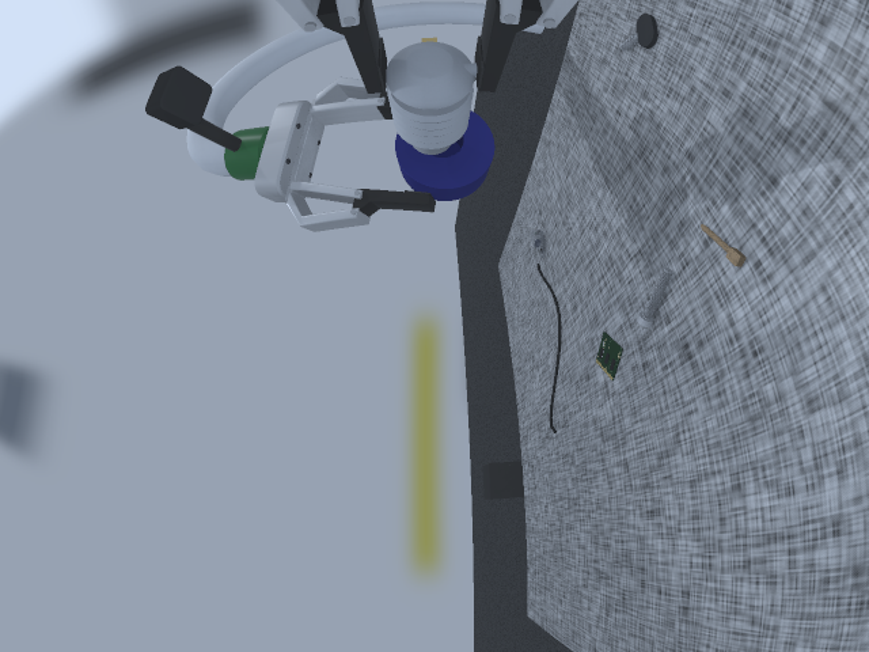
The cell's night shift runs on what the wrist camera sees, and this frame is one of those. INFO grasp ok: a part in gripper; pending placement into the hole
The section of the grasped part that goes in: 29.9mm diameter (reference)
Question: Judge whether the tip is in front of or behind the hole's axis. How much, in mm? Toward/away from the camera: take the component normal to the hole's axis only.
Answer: 3 mm in front

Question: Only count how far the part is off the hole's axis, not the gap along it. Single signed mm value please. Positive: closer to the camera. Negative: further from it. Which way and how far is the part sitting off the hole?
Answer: 3

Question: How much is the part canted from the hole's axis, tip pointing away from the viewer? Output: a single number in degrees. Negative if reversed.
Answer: -1

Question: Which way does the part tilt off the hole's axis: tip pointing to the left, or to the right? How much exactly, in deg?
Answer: 1° left

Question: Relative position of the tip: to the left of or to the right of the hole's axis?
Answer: left

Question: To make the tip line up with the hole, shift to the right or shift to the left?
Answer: right
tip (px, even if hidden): (431, 137)
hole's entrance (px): (442, 138)
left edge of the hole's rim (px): (421, 138)
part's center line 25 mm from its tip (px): (431, 119)
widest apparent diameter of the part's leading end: 41 px
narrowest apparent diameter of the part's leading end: 34 px
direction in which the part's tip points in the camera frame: [0.03, -0.04, 1.00]
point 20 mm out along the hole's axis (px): (442, 124)
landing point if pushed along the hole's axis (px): (431, 141)
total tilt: 1°
